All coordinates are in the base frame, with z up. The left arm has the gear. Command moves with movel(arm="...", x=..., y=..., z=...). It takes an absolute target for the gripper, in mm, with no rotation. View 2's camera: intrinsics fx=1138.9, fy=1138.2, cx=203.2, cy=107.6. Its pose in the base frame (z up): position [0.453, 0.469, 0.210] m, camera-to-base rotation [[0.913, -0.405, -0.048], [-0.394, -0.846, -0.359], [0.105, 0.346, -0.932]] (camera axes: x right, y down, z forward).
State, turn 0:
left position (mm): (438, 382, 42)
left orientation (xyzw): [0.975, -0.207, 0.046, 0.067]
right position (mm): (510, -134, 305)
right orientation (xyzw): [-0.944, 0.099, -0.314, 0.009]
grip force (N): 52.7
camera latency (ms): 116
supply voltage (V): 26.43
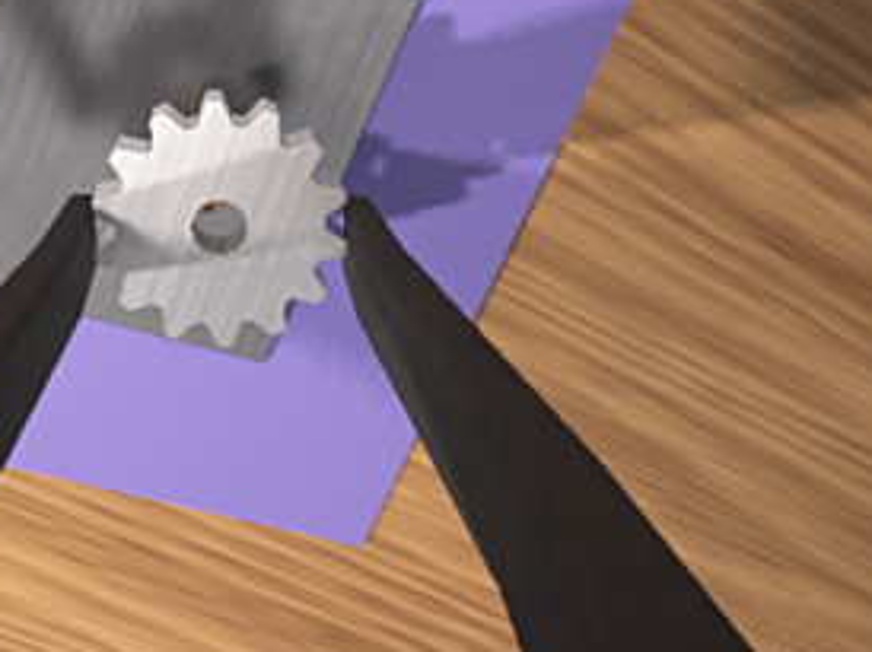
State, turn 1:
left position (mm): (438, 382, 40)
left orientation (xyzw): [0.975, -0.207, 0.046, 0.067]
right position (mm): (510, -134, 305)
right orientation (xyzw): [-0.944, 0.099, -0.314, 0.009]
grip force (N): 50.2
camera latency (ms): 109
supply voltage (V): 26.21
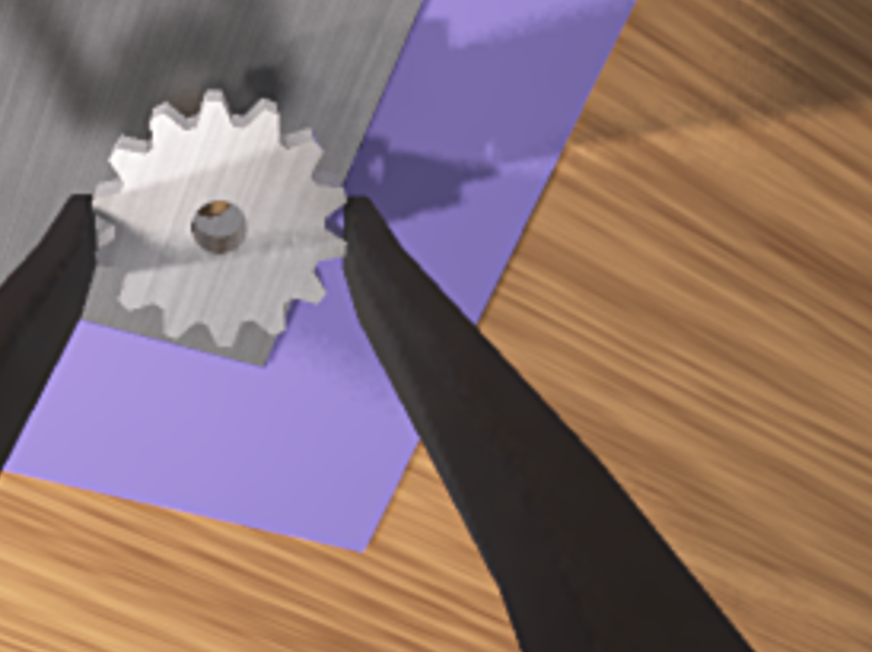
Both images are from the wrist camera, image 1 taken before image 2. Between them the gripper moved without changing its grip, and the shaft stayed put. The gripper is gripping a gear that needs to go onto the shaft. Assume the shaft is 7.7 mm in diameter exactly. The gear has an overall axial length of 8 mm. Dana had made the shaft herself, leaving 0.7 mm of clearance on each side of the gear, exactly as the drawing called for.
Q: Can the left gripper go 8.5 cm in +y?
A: movel(arm="left", x=438, y=467, z=40)
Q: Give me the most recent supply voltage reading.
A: 26.21 V
